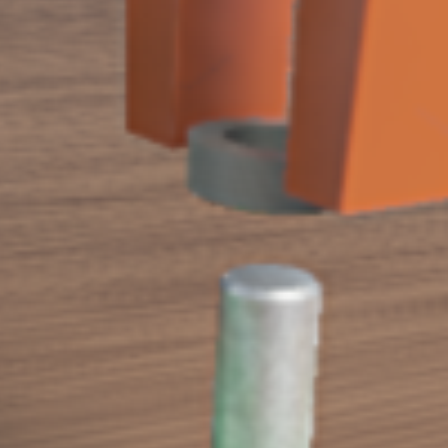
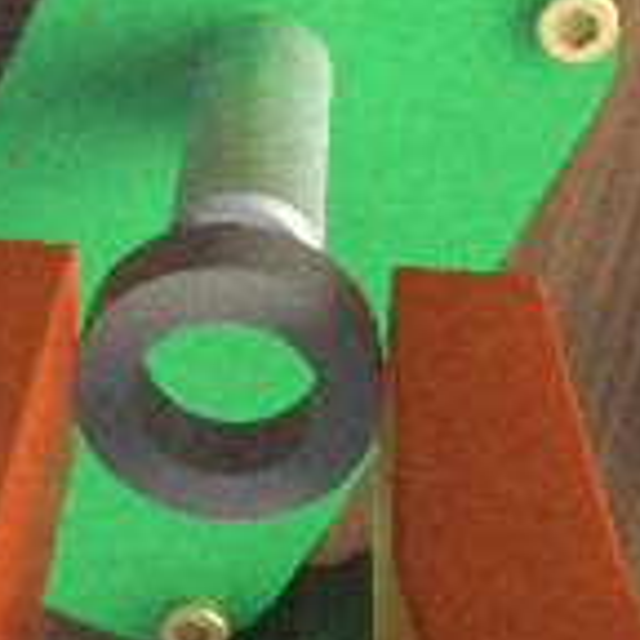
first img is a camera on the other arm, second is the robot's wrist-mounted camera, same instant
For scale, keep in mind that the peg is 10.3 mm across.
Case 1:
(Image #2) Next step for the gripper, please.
It's lined up and straight, so push it straight on.
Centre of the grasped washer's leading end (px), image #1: (274, 191)
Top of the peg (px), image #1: (270, 277)
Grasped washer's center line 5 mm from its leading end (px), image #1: (278, 142)
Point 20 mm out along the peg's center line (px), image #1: (283, 84)
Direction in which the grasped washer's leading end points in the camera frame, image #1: [-0.06, 0.97, 0.25]
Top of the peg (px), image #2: (241, 267)
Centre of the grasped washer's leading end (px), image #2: (231, 348)
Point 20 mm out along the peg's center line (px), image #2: (218, 453)
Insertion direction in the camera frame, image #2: [0.00, -0.31, 0.95]
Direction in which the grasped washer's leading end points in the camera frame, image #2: [0.01, -0.31, 0.95]
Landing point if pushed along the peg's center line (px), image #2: (241, 270)
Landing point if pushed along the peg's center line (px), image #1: (269, 277)
